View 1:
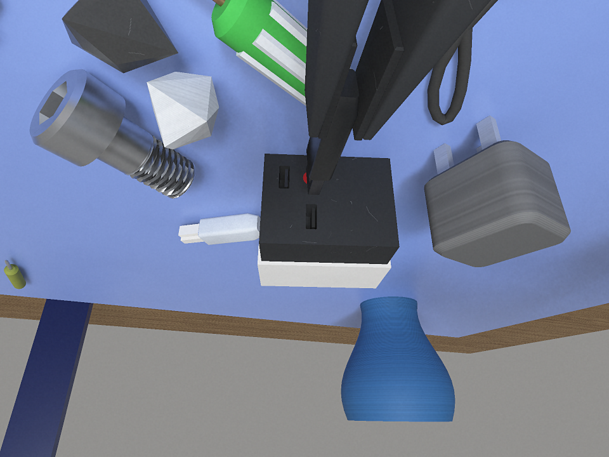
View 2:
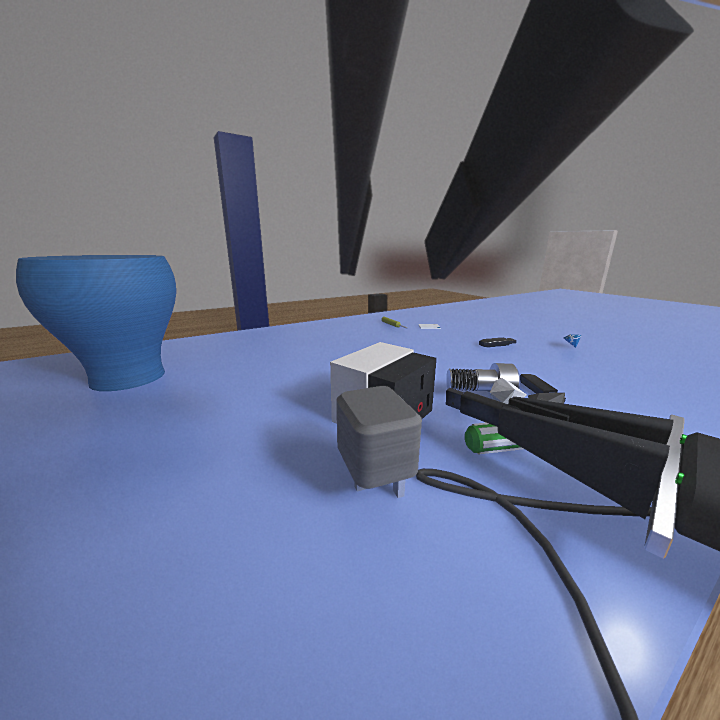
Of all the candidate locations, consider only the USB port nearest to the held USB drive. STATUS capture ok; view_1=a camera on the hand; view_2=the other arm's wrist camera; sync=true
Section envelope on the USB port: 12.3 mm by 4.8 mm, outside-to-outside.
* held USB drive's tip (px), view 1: x=312, y=181
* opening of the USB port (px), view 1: x=311, y=216
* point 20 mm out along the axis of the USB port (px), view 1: x=314, y=192
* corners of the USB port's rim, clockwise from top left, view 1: x=305, y=203, x=316, y=204, x=316, y=229, x=305, y=229
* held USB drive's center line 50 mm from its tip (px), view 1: x=345, y=86
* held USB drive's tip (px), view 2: x=447, y=396
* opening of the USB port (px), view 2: x=421, y=382
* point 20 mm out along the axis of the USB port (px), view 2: x=447, y=390
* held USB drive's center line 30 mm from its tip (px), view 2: x=489, y=410
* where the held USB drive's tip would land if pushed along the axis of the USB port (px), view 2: x=422, y=388
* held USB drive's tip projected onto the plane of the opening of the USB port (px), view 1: x=309, y=206
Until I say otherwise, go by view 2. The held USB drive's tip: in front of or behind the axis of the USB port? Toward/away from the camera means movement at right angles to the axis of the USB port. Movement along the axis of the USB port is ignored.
behind
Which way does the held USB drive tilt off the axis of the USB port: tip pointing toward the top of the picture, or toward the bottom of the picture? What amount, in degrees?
up, 2.4°
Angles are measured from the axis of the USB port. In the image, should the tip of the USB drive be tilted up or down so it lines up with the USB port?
down
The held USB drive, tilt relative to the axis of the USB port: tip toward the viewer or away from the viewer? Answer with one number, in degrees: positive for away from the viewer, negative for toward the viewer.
6.0
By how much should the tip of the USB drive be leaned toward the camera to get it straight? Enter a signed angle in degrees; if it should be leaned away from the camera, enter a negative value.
6.0°
